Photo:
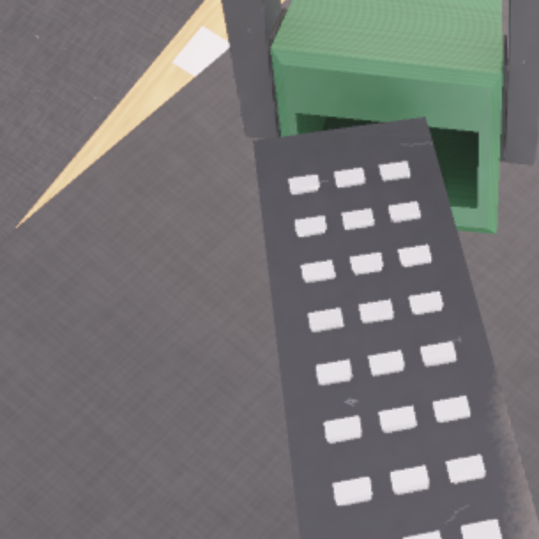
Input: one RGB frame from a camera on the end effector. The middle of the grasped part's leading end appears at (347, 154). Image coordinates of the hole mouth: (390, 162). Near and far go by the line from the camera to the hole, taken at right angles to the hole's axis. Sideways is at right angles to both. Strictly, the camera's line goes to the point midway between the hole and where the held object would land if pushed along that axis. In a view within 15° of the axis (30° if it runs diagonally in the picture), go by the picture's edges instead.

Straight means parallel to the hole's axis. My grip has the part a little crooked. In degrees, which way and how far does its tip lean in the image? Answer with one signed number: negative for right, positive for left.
13°
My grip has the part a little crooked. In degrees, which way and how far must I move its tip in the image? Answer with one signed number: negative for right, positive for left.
-13°
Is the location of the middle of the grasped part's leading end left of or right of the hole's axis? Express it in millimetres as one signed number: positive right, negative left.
-8.3
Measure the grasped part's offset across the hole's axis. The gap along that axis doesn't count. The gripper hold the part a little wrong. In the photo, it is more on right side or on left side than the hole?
Left side
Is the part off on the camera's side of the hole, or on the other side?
the camera's side
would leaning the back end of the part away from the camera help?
no
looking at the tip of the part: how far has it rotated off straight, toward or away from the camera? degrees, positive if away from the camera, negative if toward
-6°
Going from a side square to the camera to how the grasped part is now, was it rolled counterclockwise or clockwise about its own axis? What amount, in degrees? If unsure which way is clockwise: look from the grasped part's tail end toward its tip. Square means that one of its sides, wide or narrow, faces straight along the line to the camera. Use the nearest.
Counterclockwise, 3°
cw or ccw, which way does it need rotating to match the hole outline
cw
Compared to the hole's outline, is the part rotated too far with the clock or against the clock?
against
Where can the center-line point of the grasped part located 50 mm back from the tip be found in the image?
(382, 329)
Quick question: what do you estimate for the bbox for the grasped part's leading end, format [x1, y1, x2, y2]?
[260, 119, 428, 189]
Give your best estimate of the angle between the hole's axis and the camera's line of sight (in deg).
24°
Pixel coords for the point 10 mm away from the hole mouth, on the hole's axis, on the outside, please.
(386, 183)
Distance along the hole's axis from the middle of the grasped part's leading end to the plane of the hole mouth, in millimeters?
13.4 mm
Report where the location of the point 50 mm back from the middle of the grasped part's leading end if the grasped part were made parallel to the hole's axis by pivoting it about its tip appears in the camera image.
(315, 287)
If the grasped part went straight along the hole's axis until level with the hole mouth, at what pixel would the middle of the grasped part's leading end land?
(353, 127)
